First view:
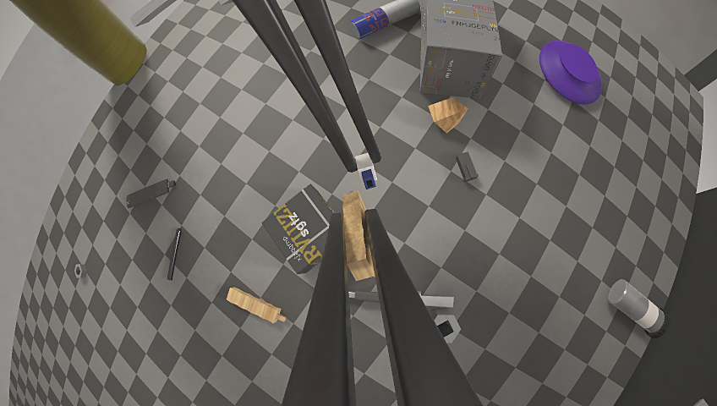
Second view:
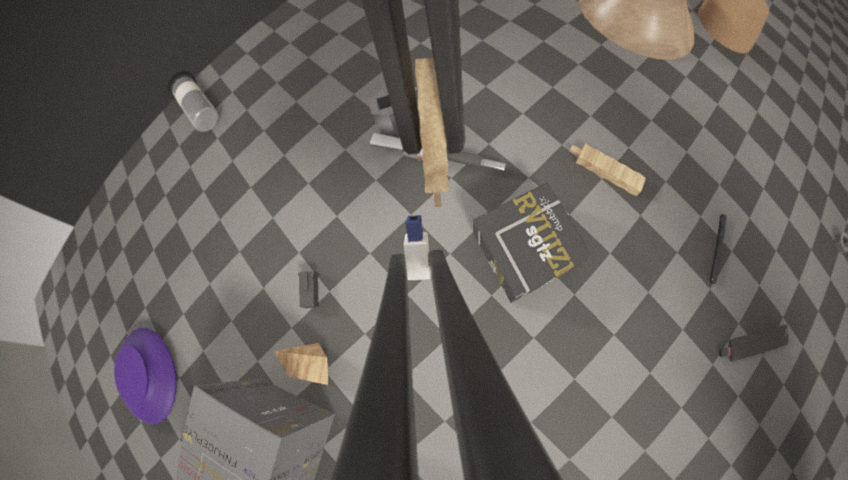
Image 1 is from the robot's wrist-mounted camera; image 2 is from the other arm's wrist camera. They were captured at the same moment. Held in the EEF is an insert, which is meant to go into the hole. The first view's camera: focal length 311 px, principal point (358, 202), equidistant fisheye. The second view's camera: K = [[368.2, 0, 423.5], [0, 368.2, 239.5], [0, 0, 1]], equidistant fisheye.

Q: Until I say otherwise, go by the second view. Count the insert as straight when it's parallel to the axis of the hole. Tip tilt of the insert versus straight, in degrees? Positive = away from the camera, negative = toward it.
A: +2.4°
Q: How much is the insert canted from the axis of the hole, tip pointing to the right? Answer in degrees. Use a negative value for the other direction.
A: -0.7
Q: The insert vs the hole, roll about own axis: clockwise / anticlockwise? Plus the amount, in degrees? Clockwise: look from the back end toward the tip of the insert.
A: Can't tell exactly from this view: somewhere between 18.0 degrees clockwise and 22.0 degrees anticlockwise. A closer look or another angle would help.
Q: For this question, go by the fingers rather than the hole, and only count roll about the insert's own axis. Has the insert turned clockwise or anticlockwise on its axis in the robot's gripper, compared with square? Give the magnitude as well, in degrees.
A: Hard to tell from this view: probably between 5.0 degrees clockwise and 35.0 degrees anticlockwise. A closer look or another angle would help.
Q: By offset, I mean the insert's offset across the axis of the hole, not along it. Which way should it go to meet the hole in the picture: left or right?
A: Left
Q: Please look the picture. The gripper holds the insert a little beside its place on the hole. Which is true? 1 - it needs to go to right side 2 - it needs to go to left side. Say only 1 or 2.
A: 2
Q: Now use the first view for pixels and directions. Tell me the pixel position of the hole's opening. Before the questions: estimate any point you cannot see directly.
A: (369, 183)
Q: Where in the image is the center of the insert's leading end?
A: (353, 193)
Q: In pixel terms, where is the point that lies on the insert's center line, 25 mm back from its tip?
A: (356, 224)
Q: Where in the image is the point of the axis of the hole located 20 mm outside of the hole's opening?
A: (374, 207)
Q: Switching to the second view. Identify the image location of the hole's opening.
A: (413, 218)
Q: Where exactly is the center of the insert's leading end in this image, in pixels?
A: (437, 205)
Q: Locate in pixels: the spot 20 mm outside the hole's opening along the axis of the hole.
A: (407, 166)
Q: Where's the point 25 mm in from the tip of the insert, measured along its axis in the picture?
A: (433, 138)
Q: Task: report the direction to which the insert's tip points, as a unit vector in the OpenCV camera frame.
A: [0.08, 0.88, 0.46]
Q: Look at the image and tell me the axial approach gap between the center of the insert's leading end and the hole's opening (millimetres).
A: 4 mm
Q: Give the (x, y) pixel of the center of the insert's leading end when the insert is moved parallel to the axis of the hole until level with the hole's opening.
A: (438, 216)
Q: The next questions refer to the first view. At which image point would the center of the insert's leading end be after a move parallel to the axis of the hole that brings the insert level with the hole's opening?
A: (352, 188)
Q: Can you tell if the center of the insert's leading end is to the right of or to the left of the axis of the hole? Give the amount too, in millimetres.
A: Left, 9 mm
